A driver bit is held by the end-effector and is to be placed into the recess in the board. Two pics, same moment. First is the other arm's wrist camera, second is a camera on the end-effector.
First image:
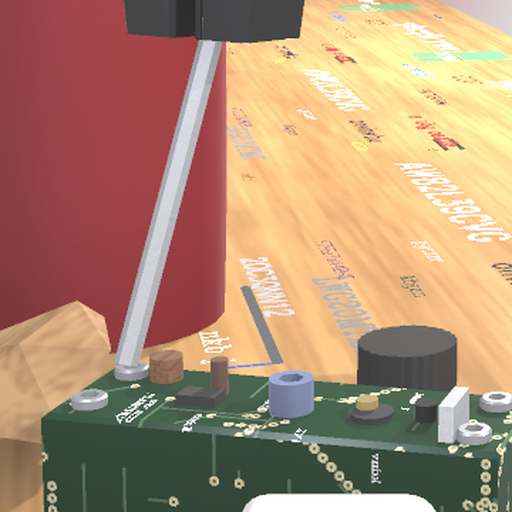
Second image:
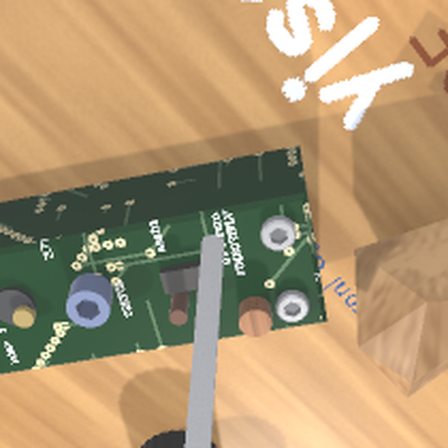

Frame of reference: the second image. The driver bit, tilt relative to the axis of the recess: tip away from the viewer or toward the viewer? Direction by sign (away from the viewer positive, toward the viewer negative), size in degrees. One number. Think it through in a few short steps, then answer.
If it were straight, the driver bit would be seen about 30° from end-on
It's seen about 51° from end-on
Its back end leans 51 - 30 = 21° away from the viewer, so its tip points toward the viewer
So: -21

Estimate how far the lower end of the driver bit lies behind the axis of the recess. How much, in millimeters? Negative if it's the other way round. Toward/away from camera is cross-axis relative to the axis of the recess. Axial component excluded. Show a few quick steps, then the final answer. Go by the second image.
The second image: tip at (213, 241), recess at (87, 309)
The first image: tip at (125, 365), recess at (291, 377)
Let g be the gap along the axis, d the offset away from the second image's camera, and s the offset to the right in the second image
s ≈ 17.9 mm
In the second image it looks -14.5 mm out along the axis: 0.58 g + 0.81 d - 0.09 s = -14.5
In the first image it looks 3.2 mm out along the axis: 0.94 g + 0.24 d + 0.24 s = 3.2
Solving: g = 3.5 mm, d = -18.5 mm
So: -18.5

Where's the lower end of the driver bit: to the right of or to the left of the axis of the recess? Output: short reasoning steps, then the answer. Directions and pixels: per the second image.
Tip at (213, 241), recess at (87, 309)
Gap along the axis ≈ 3.8 mm
Pushed straight in, it lands at (214, 228)
Its miss has a component of 112.6 px to the right
Scale that way ≈ 6.29 px/mm
Offset = 112.6 / 6.29 = 17.9 mm
So: right

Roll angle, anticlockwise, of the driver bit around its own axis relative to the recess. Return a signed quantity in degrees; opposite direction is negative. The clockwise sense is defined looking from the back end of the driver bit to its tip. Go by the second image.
-12

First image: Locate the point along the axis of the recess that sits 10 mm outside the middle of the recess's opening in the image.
(290, 319)

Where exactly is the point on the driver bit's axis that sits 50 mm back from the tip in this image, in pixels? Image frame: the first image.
(204, 67)

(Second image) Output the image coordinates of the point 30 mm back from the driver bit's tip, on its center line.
(200, 418)

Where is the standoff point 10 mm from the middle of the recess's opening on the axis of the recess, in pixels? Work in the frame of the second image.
(79, 345)

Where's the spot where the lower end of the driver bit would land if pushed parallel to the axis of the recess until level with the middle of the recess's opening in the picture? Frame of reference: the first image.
(126, 388)

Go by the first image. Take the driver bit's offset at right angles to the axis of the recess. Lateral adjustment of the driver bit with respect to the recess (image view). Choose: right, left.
Right
